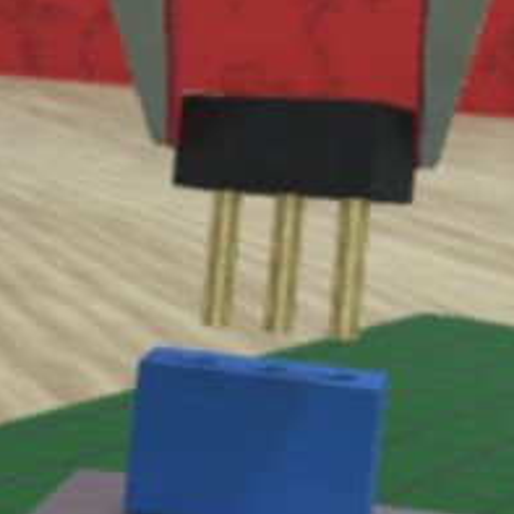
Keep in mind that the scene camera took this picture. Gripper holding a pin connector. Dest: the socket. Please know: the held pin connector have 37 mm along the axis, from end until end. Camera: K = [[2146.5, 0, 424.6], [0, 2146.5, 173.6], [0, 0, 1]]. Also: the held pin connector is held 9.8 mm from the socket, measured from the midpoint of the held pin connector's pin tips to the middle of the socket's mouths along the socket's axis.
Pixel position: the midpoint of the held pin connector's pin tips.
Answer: (277, 332)

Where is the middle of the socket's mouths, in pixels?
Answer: (265, 367)

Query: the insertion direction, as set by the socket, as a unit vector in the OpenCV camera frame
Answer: [-0.11, 0.99, 0.08]

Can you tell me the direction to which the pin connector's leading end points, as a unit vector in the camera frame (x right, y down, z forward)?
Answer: [-0.09, 0.99, -0.07]

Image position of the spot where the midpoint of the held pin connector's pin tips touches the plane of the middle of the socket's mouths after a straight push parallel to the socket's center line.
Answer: (271, 394)

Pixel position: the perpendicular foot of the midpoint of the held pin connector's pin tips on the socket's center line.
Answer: (271, 309)

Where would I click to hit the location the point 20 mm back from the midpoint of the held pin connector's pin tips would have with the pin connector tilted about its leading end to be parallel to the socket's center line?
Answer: (291, 207)

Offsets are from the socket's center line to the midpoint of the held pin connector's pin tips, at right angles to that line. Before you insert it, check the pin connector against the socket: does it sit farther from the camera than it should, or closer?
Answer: Closer

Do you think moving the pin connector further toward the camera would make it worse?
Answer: Yes

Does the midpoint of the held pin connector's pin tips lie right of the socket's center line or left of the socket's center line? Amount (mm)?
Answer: 1.4 mm right

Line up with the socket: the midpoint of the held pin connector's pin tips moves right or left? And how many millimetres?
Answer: 1.4 mm left

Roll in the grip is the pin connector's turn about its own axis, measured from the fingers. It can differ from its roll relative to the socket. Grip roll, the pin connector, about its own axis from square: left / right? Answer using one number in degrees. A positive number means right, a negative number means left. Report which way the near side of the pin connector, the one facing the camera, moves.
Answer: -26

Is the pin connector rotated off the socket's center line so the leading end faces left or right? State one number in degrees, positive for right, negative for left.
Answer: +1

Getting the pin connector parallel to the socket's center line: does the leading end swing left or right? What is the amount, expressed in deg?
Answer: 1° left

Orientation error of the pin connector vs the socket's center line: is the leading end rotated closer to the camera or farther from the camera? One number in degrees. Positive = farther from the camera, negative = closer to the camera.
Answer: -9

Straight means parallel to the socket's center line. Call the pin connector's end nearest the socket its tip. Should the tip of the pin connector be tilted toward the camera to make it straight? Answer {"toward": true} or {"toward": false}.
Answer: {"toward": false}

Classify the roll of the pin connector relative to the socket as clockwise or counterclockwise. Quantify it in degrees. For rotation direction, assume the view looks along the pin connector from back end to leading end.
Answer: 26° clockwise

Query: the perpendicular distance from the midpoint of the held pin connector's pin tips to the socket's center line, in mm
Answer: 23.0
